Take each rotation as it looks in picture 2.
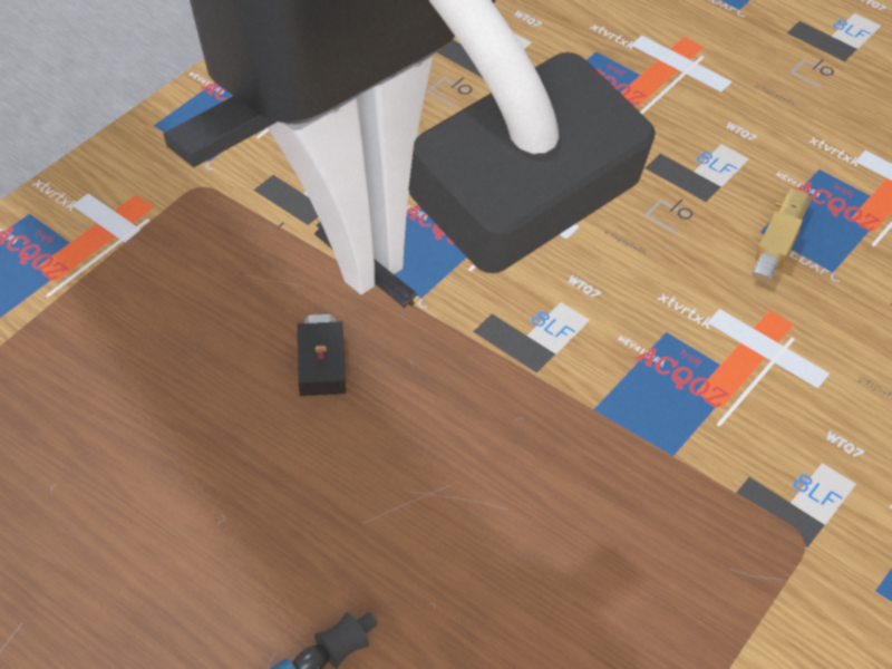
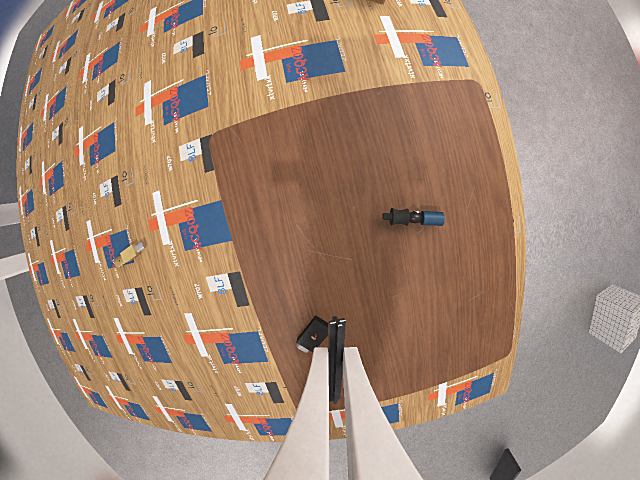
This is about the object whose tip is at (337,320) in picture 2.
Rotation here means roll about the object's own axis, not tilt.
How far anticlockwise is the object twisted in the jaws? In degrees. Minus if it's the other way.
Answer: 19
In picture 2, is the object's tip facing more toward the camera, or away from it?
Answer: Toward
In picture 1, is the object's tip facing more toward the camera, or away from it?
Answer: Toward
